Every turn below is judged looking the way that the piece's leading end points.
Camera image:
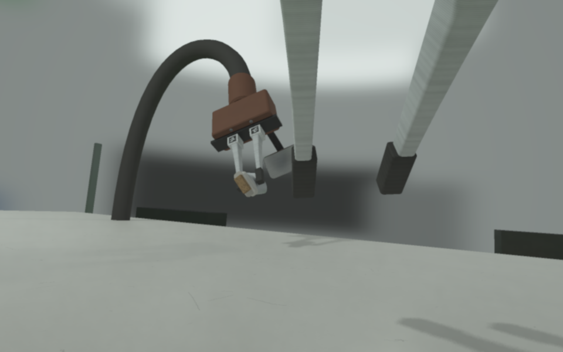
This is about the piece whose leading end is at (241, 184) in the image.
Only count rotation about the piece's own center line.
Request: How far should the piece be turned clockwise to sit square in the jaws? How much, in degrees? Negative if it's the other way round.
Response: -16
